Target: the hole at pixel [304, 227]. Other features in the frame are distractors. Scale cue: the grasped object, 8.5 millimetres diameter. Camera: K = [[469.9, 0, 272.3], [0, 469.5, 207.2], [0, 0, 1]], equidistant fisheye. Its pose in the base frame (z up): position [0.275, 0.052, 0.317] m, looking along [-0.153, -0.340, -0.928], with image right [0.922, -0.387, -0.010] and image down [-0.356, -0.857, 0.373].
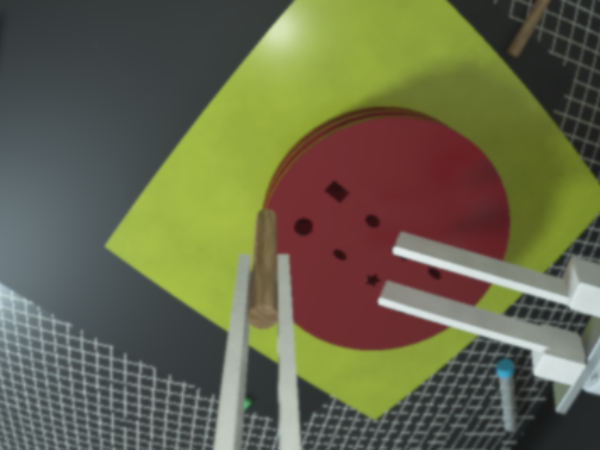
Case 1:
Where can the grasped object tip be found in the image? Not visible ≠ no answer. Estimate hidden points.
(266, 218)
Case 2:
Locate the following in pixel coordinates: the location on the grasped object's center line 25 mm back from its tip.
(265, 245)
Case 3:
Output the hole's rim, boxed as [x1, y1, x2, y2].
[294, 218, 313, 235]
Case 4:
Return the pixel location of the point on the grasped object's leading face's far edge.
(266, 227)
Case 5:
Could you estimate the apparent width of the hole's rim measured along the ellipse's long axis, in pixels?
19
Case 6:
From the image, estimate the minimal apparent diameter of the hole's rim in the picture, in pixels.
17
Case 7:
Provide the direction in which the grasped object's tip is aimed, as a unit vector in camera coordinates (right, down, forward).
[0.00, -0.37, 0.93]
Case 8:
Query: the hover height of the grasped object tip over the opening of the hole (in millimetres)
48.5
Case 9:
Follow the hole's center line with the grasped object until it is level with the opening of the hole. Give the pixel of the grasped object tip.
(268, 180)
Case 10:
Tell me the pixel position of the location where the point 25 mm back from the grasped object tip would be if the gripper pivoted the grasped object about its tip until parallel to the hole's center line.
(264, 245)
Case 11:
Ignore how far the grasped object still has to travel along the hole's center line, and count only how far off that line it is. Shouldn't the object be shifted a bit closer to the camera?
No
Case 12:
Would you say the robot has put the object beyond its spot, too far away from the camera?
No
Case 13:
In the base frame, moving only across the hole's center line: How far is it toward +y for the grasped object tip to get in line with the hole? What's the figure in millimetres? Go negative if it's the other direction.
-31.2
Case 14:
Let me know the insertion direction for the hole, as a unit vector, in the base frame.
[0.00, 0.00, -1.00]
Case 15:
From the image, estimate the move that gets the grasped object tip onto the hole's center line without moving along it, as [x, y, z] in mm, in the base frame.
[7.4, -31.2, 0.0]
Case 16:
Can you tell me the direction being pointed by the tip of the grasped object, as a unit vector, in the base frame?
[-0.01, 0.00, -1.00]
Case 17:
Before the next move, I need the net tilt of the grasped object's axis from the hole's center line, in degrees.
0.6
